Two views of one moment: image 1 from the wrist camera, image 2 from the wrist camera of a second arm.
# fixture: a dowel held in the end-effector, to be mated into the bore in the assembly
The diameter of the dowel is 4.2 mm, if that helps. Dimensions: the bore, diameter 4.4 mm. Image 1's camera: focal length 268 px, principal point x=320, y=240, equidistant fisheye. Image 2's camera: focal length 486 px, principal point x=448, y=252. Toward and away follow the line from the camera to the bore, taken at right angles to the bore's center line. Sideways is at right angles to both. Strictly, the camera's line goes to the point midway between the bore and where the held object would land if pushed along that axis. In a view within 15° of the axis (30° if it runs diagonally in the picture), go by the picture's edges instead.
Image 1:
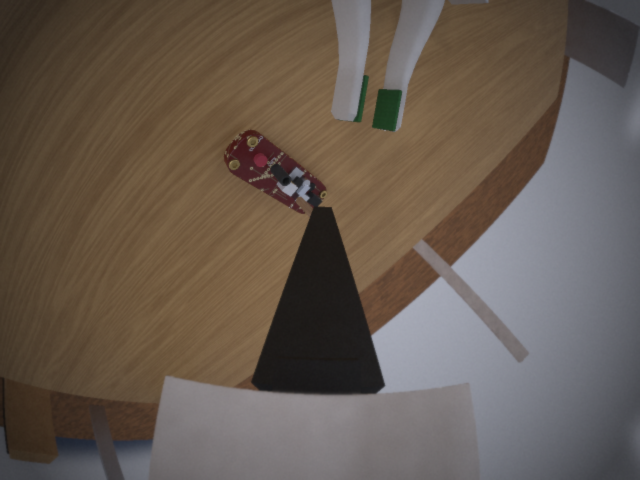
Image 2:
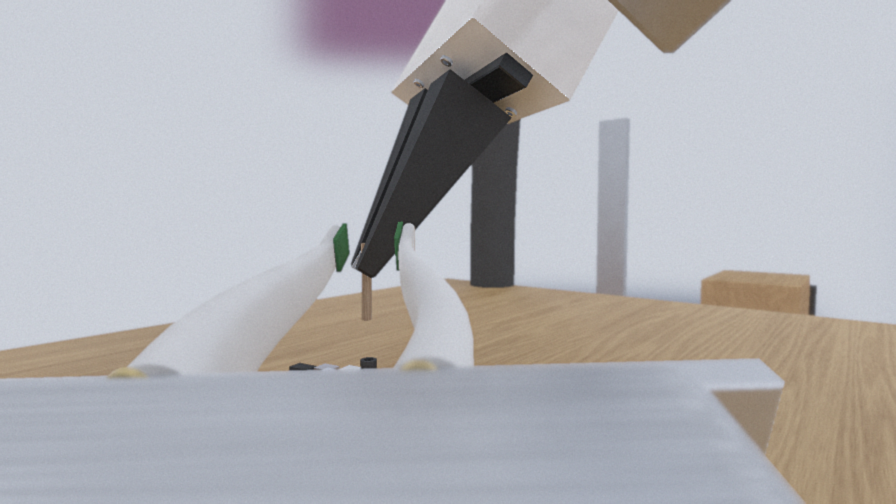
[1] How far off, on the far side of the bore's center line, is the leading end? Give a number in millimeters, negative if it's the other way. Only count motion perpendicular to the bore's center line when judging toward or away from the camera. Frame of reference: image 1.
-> 2.2
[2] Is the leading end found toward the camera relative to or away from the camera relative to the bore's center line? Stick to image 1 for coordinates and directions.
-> away
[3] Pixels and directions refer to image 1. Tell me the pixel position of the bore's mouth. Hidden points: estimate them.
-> x=286, y=180
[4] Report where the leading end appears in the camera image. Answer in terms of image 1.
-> x=299, y=200
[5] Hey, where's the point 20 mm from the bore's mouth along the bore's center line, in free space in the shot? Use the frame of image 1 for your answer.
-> x=302, y=200
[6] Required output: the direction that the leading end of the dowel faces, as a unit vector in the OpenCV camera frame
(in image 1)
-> [-0.50, -0.59, 0.64]
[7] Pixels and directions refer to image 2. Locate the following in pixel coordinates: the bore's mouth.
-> x=368, y=359
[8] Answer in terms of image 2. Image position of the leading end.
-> x=366, y=319
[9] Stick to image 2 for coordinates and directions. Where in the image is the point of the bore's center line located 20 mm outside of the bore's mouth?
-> x=367, y=311
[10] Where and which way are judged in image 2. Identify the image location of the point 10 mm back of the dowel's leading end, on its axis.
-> x=366, y=295
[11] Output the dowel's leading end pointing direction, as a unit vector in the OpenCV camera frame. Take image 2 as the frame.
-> [-0.02, 0.99, 0.15]
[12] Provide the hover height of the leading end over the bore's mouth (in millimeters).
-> 16.1 mm
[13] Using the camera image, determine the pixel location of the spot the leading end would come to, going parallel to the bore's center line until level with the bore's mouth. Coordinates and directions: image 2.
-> x=367, y=357
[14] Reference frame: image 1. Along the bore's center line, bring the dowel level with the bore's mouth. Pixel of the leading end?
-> x=286, y=184
